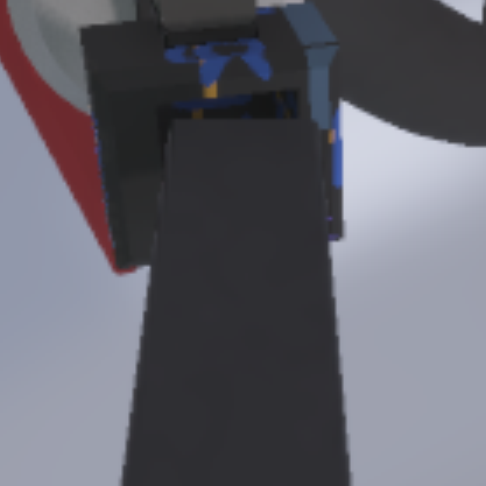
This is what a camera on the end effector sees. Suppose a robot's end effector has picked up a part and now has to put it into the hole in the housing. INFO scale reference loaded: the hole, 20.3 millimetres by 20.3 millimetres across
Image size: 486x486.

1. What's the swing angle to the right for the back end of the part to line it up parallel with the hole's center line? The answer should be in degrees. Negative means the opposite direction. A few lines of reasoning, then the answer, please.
Leading end at (245, 189)
50 mm back along its center line: (241, 390)
If it were straight, that would be at (324, 387)
The difference has a component of 78.0 px to the left
At about 9.3 px/mm, that's 78.0 / 9.3 = 8.4 mm
Its back end leans asin(8.4 / 50) = 10° that way, so its leading end points to the right
Final answer: 10

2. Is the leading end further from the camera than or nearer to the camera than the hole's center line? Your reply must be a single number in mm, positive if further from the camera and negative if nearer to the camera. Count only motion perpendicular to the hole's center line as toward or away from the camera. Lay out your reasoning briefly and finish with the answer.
Leading end at (245, 189), hole at (232, 164)
Gap along the axis ≈ 12.6 mm
Pushed straight in, it lands at (230, 151)
Its miss has a component of 12.8 px nearer to the camera
Scale that way ≈ 6.48 px/mm
Offset = 12.8 / 6.48 = 2.0 mm
Final answer: -2.0

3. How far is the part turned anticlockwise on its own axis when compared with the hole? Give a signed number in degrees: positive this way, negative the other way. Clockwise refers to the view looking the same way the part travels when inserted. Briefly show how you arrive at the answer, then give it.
Across its leading end, its midline runs from (171, 188) to (318, 189)
Matched to the hole, that would run from (172, 192) to (318, 185)
So it's rolled about 3° clockwise
Final answer: -3

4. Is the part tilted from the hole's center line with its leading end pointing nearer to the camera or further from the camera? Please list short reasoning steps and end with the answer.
Leading end at (245, 189)
50 mm back along its center line: (241, 390)
If it were straight, that would be at (324, 387)
The difference has a component of 24.5 px nearer to the camera
At about 7.64 px/mm, that's 24.5 / 7.64 = 3.2 mm
Its back end leans asin(3.2 / 50) = 4° that way, so its leading end points further from the camera
Final answer: further

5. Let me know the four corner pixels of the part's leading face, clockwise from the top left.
(168, 117), (320, 118), (316, 255), (175, 254)

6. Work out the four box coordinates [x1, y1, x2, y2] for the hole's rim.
[155, 88, 303, 236]

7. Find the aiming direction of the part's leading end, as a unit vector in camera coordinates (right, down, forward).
[-0.03, -0.62, 0.79]
